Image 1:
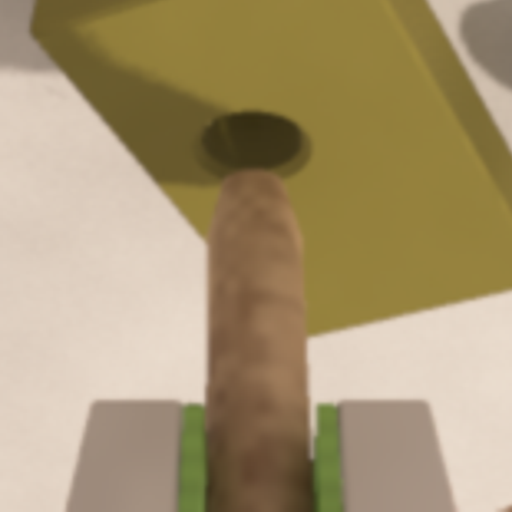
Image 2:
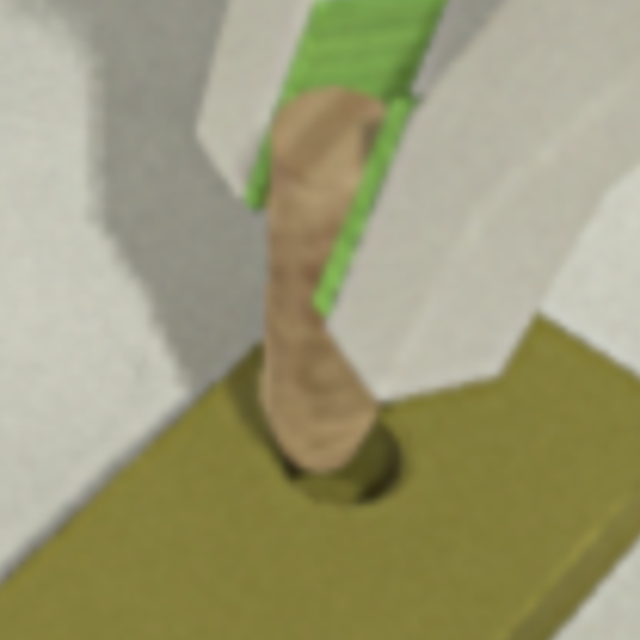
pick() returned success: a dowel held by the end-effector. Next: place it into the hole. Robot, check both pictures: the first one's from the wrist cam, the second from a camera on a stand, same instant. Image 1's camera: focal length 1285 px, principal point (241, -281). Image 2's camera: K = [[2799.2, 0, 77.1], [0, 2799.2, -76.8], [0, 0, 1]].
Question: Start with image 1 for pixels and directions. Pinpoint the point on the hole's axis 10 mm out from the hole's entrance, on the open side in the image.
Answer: (252, 250)

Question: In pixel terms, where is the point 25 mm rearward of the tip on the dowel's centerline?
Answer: (259, 496)

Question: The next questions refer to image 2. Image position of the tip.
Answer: (318, 437)

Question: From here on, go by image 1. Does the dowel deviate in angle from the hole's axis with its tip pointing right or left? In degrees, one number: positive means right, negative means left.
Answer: -1

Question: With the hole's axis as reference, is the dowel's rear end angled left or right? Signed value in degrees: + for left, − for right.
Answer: -1

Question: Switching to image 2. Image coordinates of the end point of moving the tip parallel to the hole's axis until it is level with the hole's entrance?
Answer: (314, 456)

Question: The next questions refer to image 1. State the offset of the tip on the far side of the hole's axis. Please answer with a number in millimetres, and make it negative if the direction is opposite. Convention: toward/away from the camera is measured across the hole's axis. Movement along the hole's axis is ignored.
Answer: 2.3

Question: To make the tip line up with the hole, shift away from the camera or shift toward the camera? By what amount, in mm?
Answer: toward, 2.3 mm

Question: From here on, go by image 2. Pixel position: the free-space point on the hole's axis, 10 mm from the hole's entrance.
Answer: (359, 358)

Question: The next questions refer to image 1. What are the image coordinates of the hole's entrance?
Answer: (252, 148)

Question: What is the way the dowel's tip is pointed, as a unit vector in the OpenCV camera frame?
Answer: [-0.02, -0.67, 0.74]

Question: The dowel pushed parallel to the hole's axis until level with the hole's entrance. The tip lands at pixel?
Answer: (252, 164)

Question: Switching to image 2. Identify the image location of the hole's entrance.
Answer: (342, 446)

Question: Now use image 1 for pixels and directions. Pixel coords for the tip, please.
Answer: (252, 185)

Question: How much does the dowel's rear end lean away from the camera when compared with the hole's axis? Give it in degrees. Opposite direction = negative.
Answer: 6

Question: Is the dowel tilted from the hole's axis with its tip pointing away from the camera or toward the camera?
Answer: toward

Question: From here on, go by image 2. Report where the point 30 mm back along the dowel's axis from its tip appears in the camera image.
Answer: (334, 171)

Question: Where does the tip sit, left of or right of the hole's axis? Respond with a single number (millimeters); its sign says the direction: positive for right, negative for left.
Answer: -1.8
